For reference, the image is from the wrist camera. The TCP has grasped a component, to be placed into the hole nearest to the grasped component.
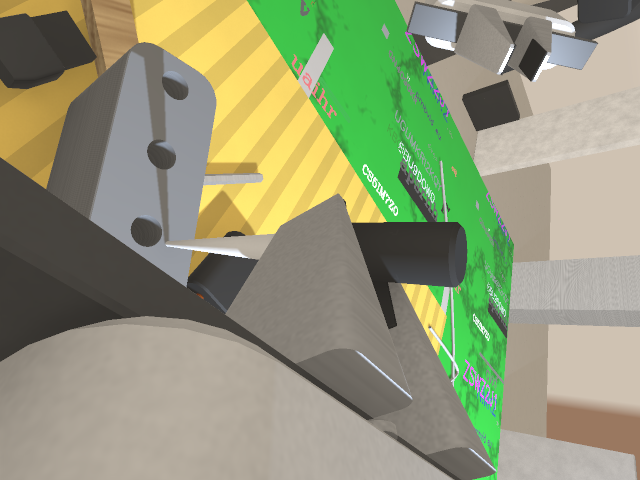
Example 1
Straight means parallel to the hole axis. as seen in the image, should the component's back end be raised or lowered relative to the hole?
it should be raised.

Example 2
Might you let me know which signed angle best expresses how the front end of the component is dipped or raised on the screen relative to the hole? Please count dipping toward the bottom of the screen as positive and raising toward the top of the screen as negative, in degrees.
-8.4°

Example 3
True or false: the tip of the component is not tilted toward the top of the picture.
False

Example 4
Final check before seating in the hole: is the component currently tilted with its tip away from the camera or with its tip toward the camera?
It is tilted with its tip 6.7° toward the camera.

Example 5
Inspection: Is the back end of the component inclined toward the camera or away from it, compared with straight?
The back end is inclined 6.7° away from the camera.

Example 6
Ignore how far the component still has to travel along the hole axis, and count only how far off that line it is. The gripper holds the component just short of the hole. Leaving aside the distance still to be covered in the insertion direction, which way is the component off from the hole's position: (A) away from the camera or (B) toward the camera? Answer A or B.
A

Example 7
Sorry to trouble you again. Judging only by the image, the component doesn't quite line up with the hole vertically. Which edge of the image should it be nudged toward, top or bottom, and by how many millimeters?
Top, 5.7 mm

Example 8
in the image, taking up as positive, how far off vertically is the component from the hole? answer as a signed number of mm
-5.7 mm

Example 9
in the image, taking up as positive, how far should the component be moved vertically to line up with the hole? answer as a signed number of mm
+5.7 mm
